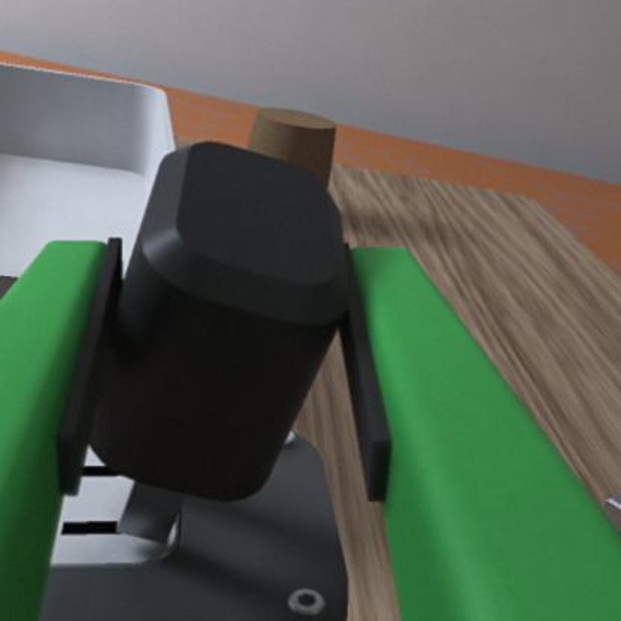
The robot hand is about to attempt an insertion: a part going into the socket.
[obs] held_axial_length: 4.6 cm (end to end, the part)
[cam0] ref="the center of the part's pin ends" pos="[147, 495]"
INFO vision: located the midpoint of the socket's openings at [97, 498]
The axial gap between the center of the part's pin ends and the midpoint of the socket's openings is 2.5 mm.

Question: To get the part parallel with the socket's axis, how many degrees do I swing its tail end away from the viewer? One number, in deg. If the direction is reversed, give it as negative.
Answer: 16
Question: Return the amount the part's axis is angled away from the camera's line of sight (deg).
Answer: 43
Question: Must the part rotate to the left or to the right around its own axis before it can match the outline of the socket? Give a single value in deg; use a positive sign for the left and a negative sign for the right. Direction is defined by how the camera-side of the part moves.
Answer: -2
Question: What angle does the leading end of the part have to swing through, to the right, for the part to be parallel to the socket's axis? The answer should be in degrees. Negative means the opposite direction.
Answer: 15
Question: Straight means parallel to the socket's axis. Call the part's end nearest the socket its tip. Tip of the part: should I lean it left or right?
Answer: Right.
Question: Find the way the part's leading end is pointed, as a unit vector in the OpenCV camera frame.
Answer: [-0.30, 0.83, 0.48]
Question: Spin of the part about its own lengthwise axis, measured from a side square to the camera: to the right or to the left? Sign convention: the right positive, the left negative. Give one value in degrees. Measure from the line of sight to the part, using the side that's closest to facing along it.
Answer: 9
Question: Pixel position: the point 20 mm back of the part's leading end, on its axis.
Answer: [190, 381]
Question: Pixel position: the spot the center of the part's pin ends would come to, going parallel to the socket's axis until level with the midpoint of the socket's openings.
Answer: [147, 512]
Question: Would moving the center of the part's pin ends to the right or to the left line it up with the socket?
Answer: left
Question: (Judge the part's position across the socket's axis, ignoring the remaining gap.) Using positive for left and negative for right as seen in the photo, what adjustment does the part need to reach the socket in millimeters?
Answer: +6.4 mm
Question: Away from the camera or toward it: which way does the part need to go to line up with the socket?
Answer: away
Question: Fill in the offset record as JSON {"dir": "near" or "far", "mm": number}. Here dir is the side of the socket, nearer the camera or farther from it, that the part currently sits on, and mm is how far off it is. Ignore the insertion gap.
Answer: {"dir": "near", "mm": 3.8}
